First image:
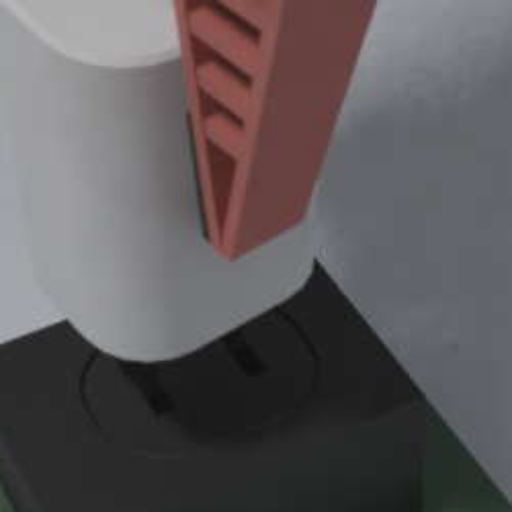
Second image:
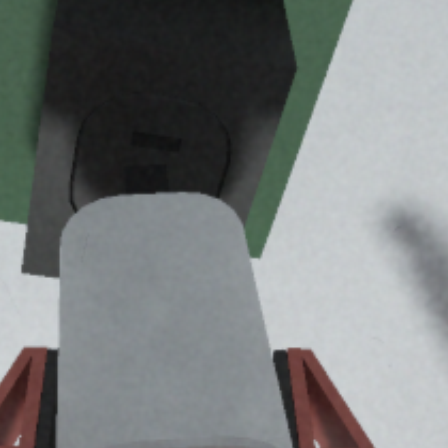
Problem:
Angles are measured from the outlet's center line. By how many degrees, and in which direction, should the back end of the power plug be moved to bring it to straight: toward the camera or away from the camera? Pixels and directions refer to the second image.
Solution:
1.7°, away from the camera
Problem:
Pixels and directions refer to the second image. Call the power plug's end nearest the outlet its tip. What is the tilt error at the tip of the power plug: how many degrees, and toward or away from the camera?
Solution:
1.7° away from the camera
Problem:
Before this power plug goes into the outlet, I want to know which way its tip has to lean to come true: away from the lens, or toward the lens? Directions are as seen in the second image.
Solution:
Toward the lens
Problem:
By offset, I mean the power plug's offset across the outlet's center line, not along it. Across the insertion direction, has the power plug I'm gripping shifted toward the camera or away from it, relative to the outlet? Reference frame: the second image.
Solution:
It has shifted away from the camera.
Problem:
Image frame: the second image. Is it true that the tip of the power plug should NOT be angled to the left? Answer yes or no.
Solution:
yes
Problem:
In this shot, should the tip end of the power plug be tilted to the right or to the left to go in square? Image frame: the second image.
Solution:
It should be tilted to the right.
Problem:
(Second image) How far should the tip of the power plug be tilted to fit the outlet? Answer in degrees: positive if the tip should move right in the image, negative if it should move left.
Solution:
+4.6°
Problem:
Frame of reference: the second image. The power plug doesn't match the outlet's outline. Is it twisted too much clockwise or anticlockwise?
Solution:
anticlockwise
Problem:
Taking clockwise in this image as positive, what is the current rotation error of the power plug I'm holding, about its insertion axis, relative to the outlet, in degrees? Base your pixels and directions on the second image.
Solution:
-10.9°
